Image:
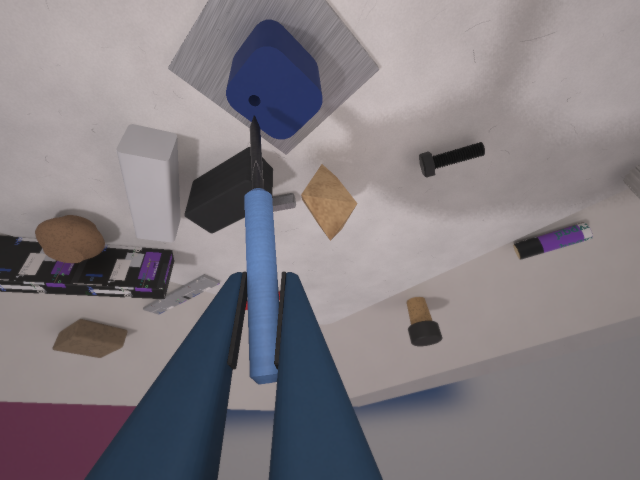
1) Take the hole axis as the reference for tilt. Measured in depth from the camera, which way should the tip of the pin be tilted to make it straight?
Away from the camera
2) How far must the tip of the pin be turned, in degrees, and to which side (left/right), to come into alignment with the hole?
6 degrees, right
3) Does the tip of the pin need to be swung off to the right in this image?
Yes.
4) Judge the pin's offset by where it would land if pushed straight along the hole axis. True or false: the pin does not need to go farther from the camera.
True
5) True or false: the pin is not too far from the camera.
False
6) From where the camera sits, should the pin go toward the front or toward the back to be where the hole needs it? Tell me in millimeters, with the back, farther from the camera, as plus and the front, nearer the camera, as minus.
-1.2 mm
